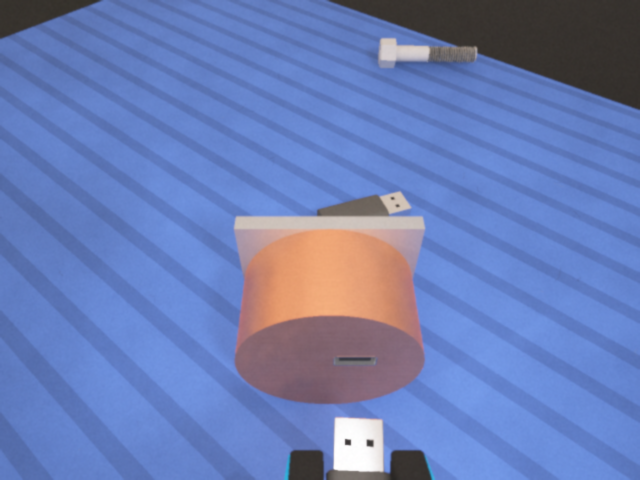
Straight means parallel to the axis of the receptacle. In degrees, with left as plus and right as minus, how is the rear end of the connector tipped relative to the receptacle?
+3°
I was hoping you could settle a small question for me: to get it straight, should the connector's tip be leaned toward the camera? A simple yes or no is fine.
No
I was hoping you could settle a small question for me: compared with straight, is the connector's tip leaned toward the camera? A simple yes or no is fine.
Yes
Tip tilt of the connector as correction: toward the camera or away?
As correction, the tip should be tilted 8° away from the camera.
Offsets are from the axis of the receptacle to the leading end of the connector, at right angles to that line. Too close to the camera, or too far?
Too close.
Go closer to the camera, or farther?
Farther.
